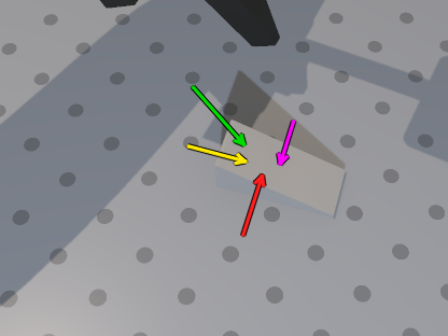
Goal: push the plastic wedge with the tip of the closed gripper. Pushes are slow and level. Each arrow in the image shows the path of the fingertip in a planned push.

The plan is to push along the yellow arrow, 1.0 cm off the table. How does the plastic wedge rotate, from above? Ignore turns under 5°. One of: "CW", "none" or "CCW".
none
